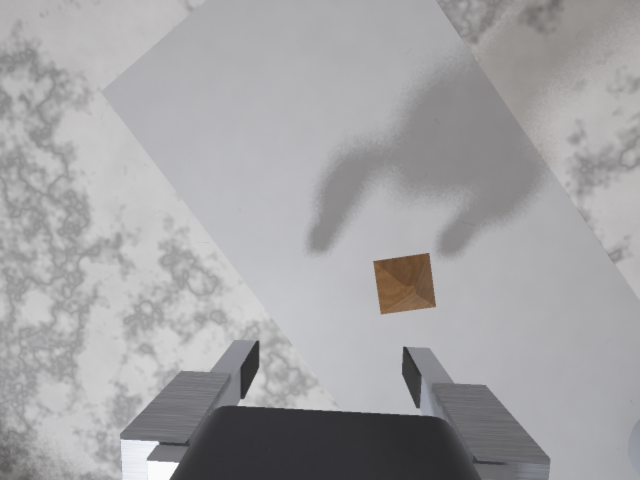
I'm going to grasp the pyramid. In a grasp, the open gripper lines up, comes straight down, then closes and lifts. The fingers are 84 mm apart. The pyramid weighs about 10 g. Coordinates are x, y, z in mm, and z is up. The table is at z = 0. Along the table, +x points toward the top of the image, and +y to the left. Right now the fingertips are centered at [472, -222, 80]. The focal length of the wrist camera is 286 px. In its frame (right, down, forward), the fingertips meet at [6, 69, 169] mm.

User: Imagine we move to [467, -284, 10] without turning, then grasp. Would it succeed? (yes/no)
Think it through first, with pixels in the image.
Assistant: Open fingertips: [355, 319] and [458, 323]
Their height above the table: 10 mm
Way in: clear.
Between the pads: nothing. They close 4 mm short of it.
Answer: no

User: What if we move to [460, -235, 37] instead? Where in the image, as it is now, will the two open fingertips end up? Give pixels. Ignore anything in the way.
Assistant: [291, 340] and [405, 345]

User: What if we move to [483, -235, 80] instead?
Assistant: [279, 335] and [424, 341]

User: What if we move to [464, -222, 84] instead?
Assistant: [257, 371] and [403, 377]

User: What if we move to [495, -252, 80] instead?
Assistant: [309, 316] and [455, 321]

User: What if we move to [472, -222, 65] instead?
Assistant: [265, 342] and [396, 348]

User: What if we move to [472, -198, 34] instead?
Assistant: [243, 323] and [354, 327]

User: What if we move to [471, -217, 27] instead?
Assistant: [269, 321] and [378, 325]
